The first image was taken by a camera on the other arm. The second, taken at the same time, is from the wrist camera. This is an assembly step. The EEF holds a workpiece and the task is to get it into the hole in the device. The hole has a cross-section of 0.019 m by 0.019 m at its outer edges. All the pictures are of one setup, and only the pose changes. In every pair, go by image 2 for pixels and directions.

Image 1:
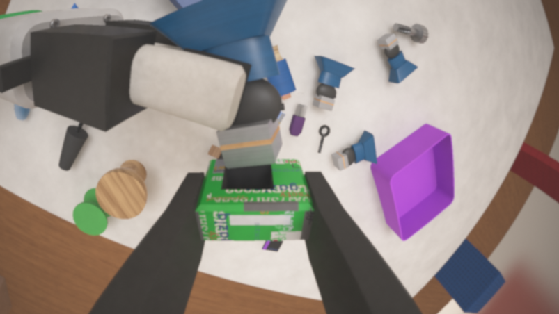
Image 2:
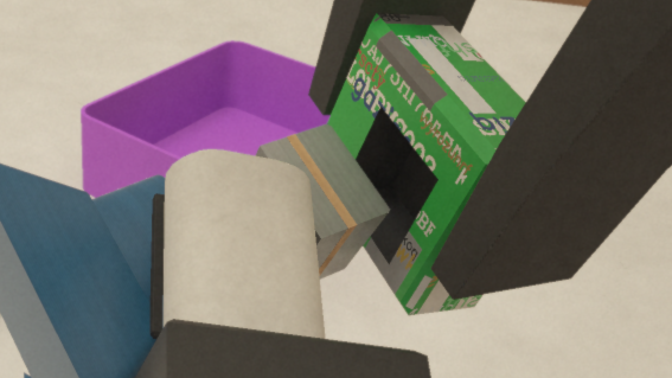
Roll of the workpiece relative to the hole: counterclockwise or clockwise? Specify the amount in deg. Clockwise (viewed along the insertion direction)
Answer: 13 degrees clockwise
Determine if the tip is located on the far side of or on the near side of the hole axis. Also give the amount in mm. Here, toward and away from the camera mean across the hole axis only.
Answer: 6 mm to the far side
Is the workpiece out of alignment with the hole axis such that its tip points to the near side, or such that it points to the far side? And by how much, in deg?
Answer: 2 degrees to the far side

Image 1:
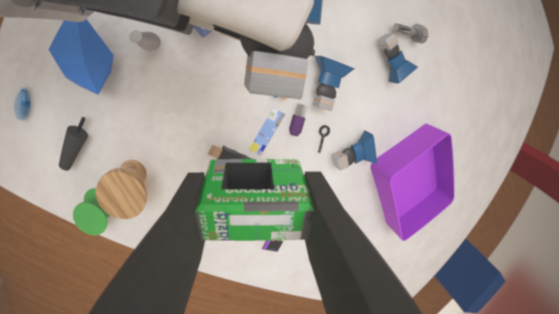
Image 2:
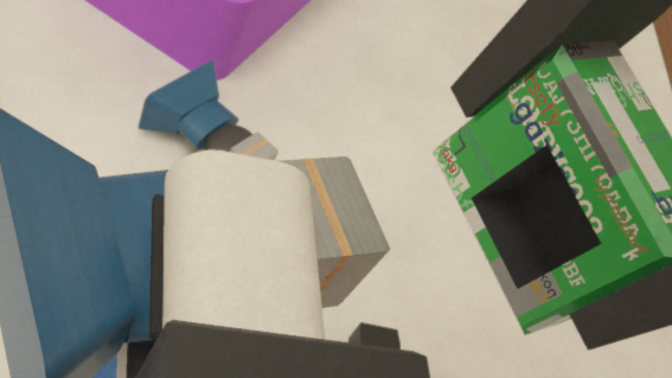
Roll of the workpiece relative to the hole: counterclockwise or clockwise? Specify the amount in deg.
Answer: 7 degrees counterclockwise
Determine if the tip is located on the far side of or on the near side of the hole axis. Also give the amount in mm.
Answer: 15 mm to the far side
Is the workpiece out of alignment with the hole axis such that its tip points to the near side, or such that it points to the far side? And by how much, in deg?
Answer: 8 degrees to the near side

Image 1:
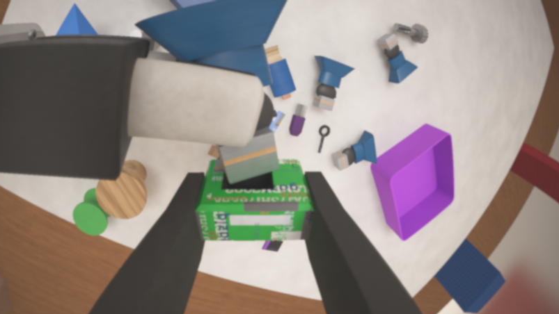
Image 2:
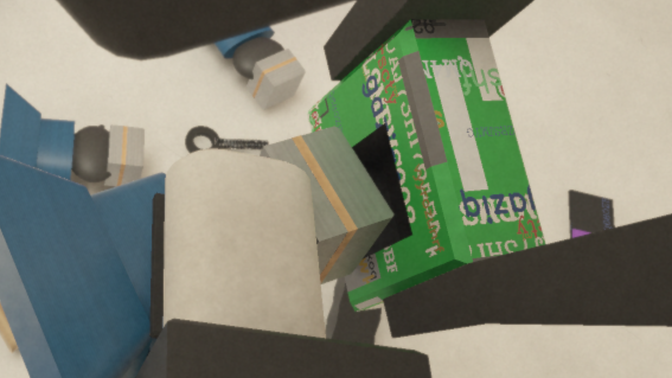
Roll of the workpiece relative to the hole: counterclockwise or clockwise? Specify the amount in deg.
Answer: 16 degrees counterclockwise
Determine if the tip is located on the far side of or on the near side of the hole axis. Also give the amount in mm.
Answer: 2 mm to the far side
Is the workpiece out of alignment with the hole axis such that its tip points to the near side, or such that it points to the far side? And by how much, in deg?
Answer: 1 degree to the near side

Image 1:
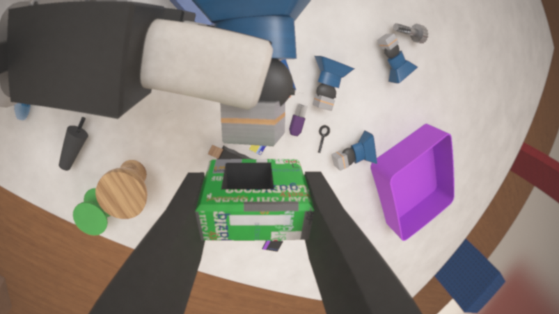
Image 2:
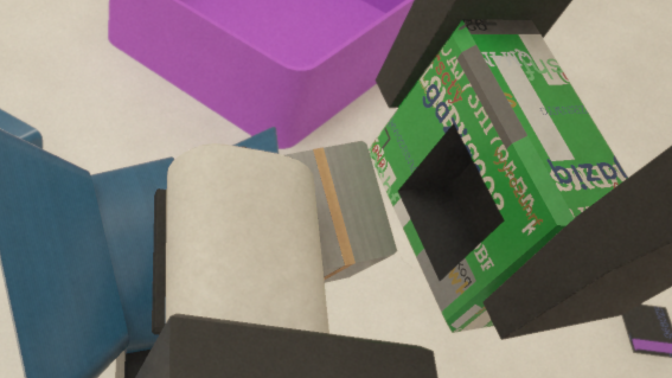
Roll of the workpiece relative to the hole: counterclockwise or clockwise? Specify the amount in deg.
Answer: 17 degrees clockwise
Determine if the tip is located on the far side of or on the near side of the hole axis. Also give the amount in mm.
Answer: 6 mm to the far side
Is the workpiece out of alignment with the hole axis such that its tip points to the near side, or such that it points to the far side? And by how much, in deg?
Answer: 9 degrees to the near side

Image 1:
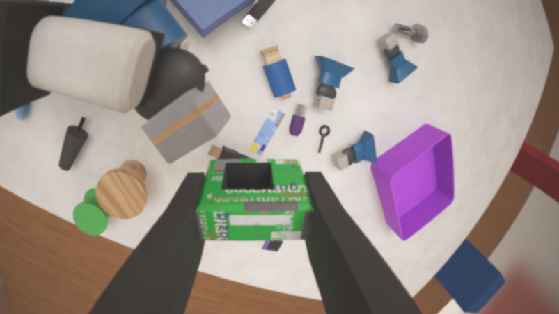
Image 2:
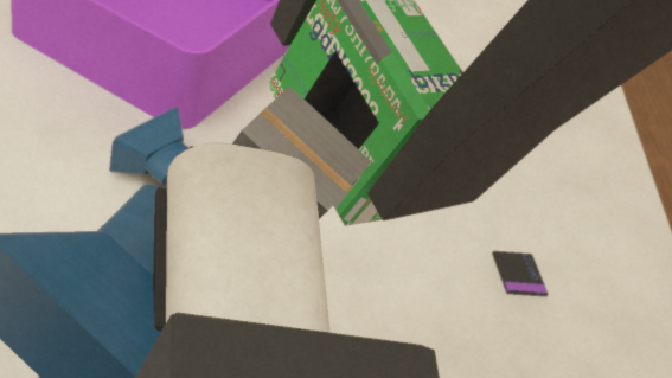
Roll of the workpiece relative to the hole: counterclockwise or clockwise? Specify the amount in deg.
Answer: 7 degrees clockwise
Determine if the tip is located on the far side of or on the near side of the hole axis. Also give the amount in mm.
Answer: 16 mm to the near side
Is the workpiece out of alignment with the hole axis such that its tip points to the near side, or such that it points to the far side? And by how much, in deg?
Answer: 13 degrees to the far side
